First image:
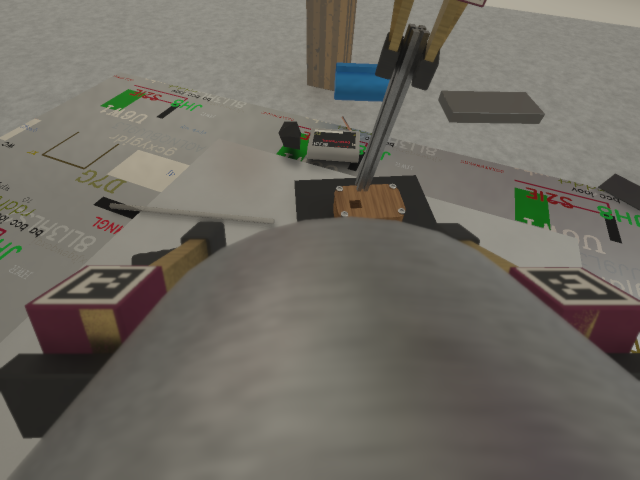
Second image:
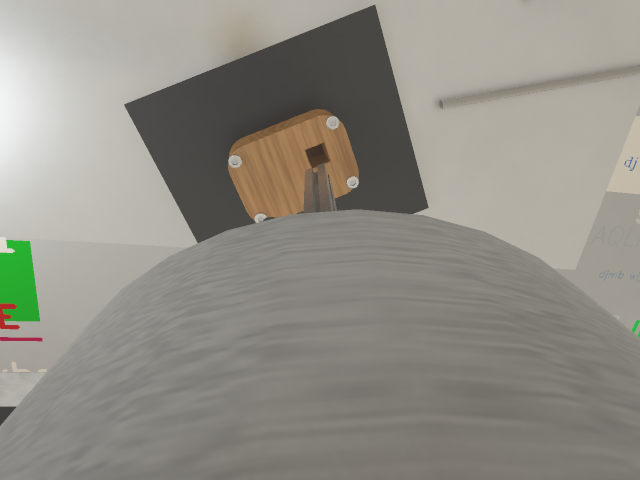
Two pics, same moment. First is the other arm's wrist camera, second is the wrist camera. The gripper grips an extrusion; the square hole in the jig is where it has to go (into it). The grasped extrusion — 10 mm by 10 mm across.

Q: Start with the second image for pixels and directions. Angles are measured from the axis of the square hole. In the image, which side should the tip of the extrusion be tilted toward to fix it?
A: Left
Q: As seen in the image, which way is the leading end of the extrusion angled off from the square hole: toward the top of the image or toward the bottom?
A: bottom
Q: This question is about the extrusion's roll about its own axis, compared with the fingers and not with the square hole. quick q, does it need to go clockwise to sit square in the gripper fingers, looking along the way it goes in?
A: yes
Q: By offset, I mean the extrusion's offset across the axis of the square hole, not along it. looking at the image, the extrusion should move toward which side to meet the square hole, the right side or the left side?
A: the right side
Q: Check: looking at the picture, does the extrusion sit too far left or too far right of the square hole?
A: Too far left
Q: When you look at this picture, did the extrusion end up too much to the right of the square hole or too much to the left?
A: left
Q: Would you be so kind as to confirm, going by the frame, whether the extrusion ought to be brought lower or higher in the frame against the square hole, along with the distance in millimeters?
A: Higher, 6.2 mm
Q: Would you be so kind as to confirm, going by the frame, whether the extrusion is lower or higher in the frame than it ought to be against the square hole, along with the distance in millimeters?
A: Lower, 6.2 mm
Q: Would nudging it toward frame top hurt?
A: No
